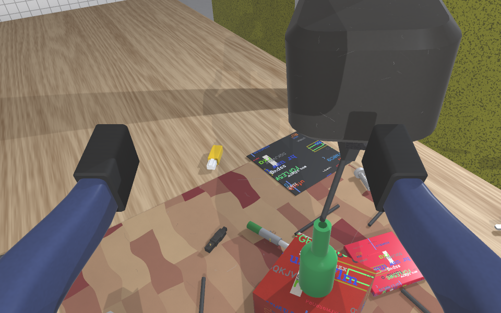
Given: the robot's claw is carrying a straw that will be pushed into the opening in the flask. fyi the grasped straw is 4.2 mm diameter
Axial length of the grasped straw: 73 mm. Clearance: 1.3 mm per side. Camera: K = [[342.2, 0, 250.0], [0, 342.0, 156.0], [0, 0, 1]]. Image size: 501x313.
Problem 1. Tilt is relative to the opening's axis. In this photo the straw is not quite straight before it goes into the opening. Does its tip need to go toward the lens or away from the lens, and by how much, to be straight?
Away from the lens, 6°
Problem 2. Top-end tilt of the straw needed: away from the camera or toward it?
The top end needs tilting 6° toward the camera.
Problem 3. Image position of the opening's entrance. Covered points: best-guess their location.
(322, 224)
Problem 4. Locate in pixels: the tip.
(322, 220)
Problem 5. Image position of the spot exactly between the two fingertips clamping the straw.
(348, 152)
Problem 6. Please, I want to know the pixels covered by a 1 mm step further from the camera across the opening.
1.0
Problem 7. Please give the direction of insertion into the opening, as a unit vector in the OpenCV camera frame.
[0.05, 0.78, 0.62]
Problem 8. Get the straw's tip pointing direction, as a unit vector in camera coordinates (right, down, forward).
[-0.13, 0.81, 0.57]
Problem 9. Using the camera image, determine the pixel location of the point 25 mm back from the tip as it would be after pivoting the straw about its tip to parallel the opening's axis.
(325, 196)
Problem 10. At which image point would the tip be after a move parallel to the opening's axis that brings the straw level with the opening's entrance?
(321, 225)
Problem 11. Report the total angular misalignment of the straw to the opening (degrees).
11°
